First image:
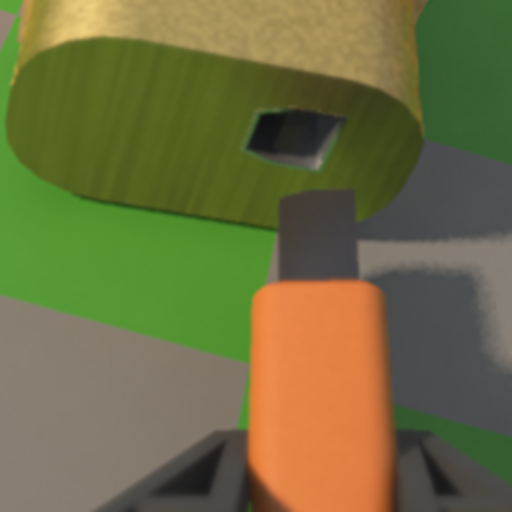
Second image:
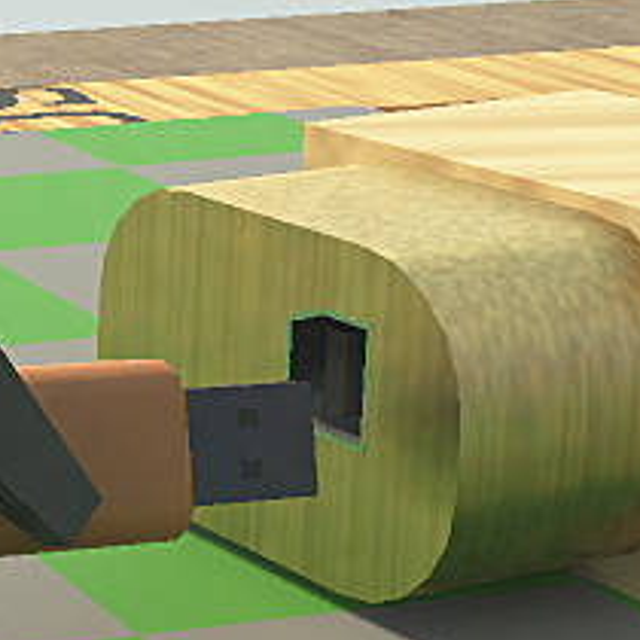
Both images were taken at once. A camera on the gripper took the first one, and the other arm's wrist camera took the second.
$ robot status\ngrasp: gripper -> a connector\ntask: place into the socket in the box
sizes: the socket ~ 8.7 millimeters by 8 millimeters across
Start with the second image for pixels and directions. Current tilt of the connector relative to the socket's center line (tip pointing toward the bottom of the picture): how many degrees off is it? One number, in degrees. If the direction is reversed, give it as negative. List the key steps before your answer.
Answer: Tip at (282, 438)
10 mm back along its center line: (163, 447)
If it were straight, that would be at (163, 457)
The difference has a component of 10.0 px toward the top of the picture
At about 14.48 px/mm, that's 10.0 / 14.48 = 0.7 mm
Its rear end leans asin(0.7 / 10) = 4° that way, so its tip points toward the bottom of the picture
=> +4

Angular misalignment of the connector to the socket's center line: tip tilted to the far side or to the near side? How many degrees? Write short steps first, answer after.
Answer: Tip at (282, 438)
10 mm back along its center line: (163, 447)
If it were straight, that would be at (163, 457)
The difference has a component of 2.4 px to the near side
At about 8.54 px/mm, that's 2.4 / 8.54 = 0.3 mm
Its rear end leans asin(0.3 / 10) = 2° that way, so its tip points to the far side
=> Far side, 2°

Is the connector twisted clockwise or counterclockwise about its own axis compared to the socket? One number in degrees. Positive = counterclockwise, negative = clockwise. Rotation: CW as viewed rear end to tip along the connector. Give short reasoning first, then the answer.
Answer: Across its tip, its midline runs from (277, 381) to (286, 494)
Matched to the socket, that would run from (288, 383) to (276, 492)
So it's rolled about 16° counterclockwise
=> +16

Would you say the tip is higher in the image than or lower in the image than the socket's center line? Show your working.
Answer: Tip at (282, 438), socket at (326, 374)
Gap along the axis ≈ 6.5 mm
Pushed straight in, it lands at (357, 425)
Its miss has a component of 55.9 px toward the bottom of the picture
Scale that way ≈ 13.96 px/mm
Offset = 55.9 / 13.96 = 4.0 mm
=> Lower

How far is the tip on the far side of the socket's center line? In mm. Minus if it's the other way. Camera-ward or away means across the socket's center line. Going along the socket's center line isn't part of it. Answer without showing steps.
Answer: -2.2
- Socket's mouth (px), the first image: (291, 137)
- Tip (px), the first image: (316, 213)
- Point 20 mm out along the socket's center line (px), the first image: (287, 317)
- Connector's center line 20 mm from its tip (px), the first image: (320, 398)
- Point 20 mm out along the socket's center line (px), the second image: (91, 410)
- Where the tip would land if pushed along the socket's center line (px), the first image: (316, 160)

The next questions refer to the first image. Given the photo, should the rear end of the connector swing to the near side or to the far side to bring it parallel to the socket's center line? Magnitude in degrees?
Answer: Far side, 4°

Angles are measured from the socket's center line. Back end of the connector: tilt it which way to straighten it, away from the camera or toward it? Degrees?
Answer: Away from the camera, 4°

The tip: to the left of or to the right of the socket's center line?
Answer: Right
